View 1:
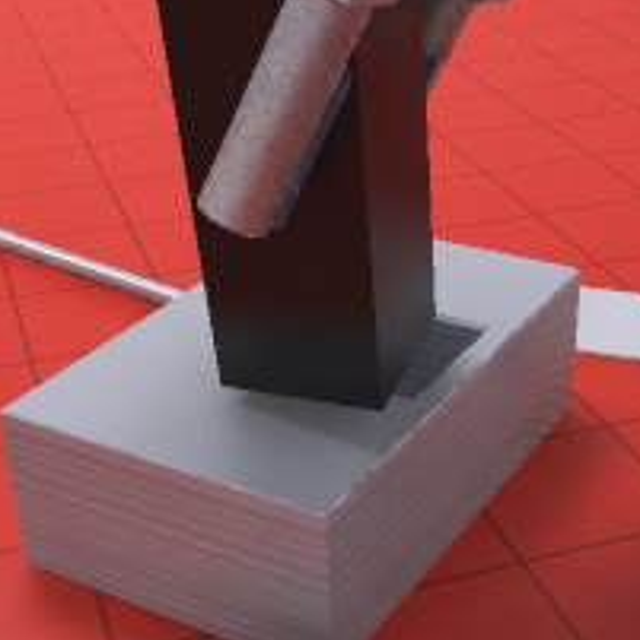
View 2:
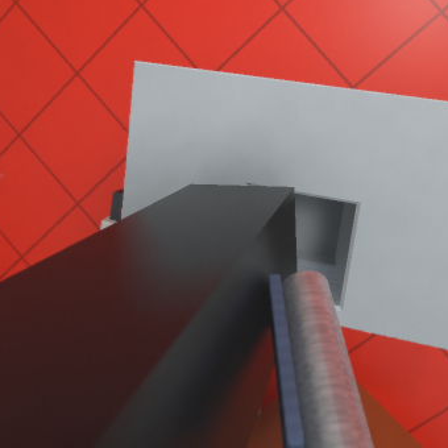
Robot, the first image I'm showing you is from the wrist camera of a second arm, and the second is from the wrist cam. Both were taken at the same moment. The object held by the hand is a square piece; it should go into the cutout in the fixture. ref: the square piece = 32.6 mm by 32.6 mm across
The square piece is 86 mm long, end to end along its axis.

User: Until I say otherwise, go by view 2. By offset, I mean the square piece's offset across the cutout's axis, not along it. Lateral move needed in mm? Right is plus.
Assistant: 15 mm
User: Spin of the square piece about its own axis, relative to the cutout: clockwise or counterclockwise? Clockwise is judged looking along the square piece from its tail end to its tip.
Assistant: counterclockwise
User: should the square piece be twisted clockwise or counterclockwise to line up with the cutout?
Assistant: clockwise
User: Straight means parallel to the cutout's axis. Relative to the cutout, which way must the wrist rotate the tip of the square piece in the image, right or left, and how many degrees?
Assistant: Left, 6.5 degrees
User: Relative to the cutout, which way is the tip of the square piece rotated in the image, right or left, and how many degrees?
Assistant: Right, 6.5 degrees
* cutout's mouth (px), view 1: (378, 342)
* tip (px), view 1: (331, 351)
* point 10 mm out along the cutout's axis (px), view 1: (377, 298)
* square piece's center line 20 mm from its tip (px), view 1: (322, 262)
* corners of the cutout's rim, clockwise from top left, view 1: (265, 358), (349, 295), (486, 327), (410, 397)
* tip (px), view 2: (242, 238)
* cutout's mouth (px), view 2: (293, 246)
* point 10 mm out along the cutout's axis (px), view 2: (291, 261)
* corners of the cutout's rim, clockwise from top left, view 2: (248, 186), (357, 204), (339, 307), (235, 285)
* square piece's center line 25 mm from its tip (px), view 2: (208, 278)
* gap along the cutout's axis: 5 mm
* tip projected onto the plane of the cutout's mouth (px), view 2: (246, 232)
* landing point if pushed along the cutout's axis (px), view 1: (332, 372)
